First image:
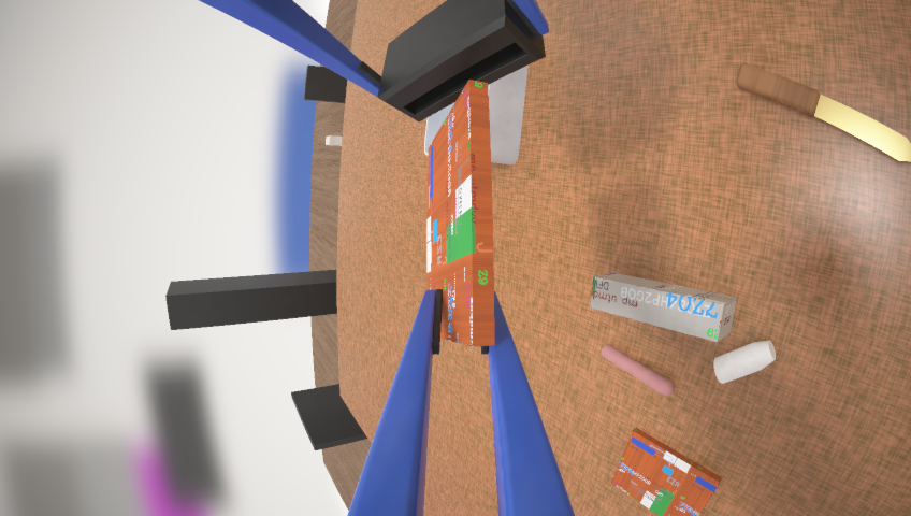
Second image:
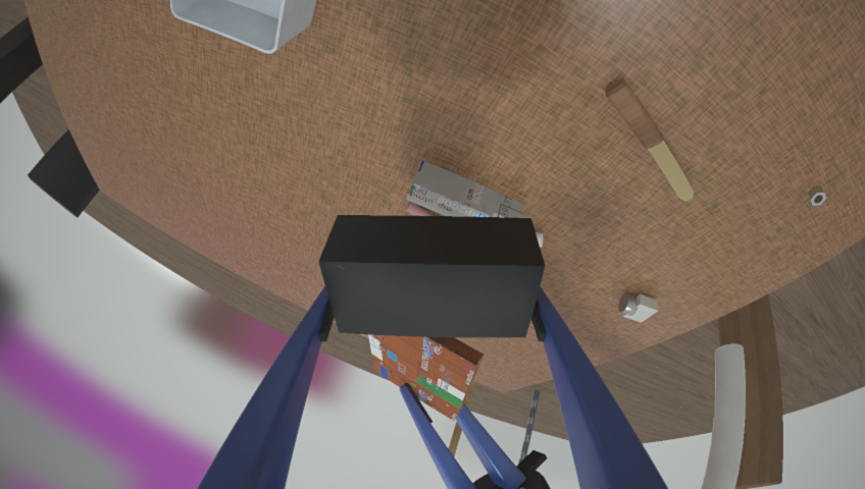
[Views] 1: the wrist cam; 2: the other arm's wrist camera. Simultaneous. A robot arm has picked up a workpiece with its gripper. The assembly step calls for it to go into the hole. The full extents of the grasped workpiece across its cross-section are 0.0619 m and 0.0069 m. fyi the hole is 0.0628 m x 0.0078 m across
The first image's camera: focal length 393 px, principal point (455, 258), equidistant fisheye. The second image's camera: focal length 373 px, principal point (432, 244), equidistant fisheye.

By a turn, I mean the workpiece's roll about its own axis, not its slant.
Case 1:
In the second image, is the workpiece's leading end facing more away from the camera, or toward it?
toward

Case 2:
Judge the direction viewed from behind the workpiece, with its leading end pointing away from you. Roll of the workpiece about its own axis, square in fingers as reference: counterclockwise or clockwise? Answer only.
clockwise
